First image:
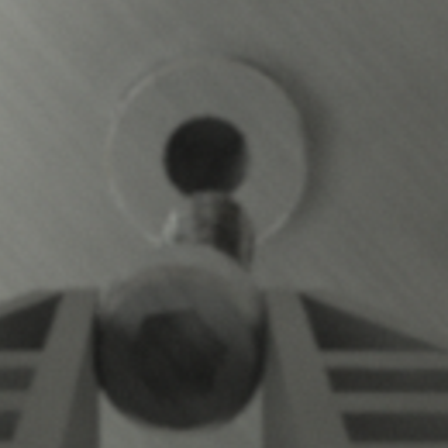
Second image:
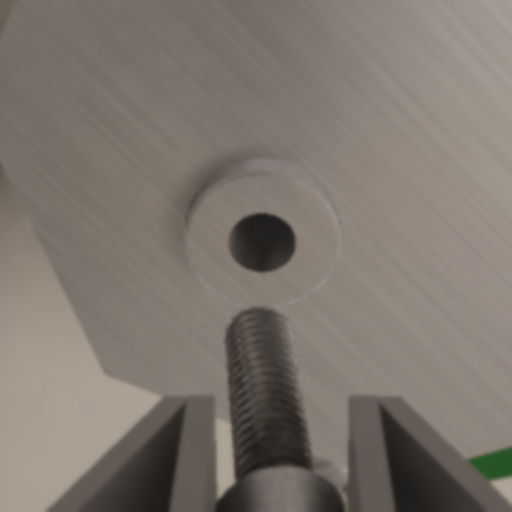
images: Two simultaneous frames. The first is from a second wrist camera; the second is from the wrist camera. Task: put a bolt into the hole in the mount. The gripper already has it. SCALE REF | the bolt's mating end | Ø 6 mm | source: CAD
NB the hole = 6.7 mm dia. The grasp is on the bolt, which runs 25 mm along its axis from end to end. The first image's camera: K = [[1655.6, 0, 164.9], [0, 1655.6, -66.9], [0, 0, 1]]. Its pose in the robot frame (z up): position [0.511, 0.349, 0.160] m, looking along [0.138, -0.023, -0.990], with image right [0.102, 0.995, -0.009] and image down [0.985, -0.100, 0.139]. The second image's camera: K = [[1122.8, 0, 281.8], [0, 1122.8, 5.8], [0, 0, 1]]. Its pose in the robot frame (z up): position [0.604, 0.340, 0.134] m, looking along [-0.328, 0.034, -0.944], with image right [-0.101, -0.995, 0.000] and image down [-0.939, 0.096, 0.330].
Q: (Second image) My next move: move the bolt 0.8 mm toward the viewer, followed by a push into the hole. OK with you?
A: No. That move goes the wrong way. Swing the bolt's tail end 5° to the left and 3° toward the viewer, pivoting on its tip. Shift the bolt 0.8 mm away from the viewer. Then guide it straight in.
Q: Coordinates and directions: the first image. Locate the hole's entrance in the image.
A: (206, 158)
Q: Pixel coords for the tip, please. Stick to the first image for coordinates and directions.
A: (210, 234)
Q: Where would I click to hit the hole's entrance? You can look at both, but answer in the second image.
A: (262, 243)
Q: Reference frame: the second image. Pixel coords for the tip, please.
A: (258, 331)
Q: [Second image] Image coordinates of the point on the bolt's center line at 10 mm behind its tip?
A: (268, 416)
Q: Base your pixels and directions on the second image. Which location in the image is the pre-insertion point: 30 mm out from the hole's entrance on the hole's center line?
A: (255, 459)
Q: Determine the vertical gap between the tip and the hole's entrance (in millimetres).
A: 15.6
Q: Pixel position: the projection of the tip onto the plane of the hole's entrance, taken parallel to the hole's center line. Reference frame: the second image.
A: (262, 236)
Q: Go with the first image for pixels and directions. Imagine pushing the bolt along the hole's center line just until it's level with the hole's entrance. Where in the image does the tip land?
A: (207, 168)
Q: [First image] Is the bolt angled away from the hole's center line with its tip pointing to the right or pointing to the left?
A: Right
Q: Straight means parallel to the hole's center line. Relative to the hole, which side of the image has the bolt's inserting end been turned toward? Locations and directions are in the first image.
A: Right
